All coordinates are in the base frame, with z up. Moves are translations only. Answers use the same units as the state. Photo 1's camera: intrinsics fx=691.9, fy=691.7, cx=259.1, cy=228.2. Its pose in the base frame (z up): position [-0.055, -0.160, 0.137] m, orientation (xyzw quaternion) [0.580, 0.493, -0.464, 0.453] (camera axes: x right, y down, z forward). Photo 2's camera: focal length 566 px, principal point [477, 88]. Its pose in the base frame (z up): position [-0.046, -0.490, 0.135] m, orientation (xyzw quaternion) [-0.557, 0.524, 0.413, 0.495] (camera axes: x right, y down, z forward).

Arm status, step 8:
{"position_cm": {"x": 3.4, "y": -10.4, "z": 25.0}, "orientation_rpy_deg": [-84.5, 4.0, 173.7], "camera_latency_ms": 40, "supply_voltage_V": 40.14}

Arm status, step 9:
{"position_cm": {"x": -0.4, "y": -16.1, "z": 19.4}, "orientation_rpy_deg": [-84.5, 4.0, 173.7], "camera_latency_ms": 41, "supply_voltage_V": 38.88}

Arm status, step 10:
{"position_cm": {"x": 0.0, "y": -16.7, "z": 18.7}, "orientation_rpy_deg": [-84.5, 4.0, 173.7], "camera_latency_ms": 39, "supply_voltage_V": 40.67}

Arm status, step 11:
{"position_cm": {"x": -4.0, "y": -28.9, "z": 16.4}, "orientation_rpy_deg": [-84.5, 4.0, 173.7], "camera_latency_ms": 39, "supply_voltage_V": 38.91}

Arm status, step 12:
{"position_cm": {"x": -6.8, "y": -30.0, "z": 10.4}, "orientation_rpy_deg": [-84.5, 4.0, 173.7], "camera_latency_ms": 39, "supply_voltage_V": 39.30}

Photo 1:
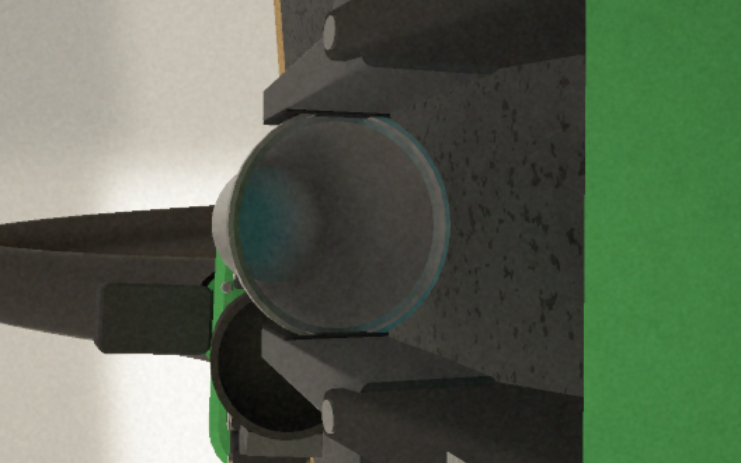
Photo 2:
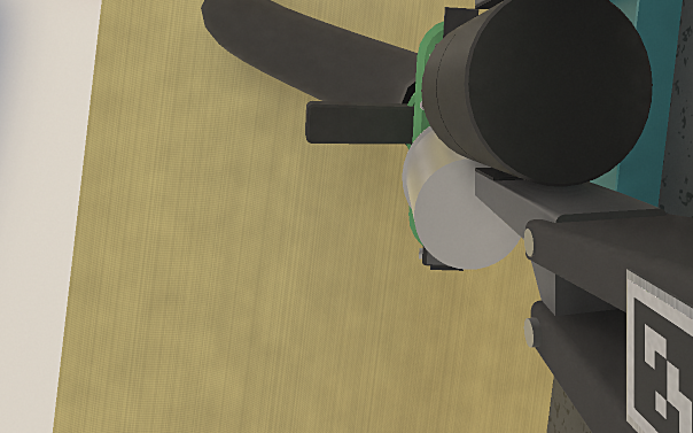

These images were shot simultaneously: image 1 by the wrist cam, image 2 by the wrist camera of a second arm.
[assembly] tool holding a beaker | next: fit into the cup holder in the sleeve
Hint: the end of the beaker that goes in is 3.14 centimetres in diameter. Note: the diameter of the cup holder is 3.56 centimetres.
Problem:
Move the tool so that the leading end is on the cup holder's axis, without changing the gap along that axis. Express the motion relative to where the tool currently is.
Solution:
{"x": 3.5, "y": 0.0, "z": -0.1}
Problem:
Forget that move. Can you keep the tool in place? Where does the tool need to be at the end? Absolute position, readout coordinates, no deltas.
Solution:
{"x": -6.8, "y": -30.0, "z": 10.4}
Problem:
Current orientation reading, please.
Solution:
[-84.5, 4.0, 173.7]
